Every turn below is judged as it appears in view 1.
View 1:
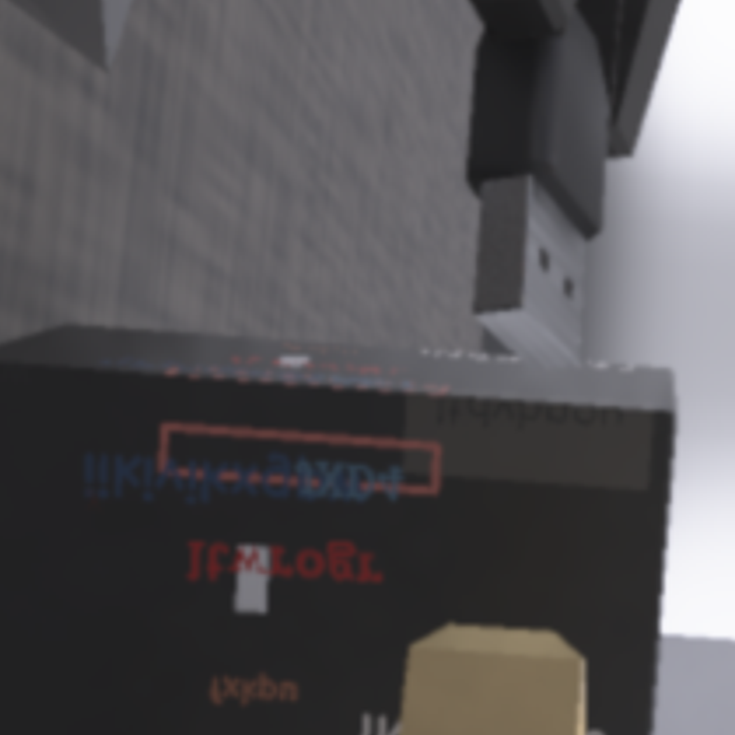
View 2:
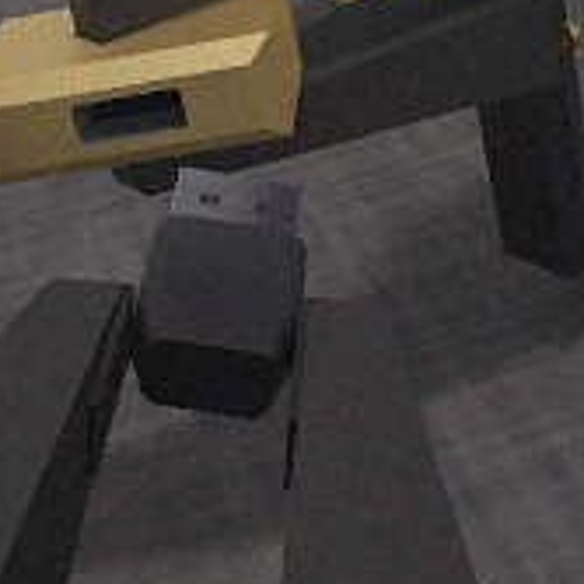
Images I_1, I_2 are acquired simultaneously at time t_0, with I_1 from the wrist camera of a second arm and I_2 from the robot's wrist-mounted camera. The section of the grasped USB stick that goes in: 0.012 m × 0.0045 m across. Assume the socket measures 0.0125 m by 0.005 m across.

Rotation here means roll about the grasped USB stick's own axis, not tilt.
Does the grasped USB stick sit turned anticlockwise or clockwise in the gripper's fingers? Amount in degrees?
anticlockwise, 6°
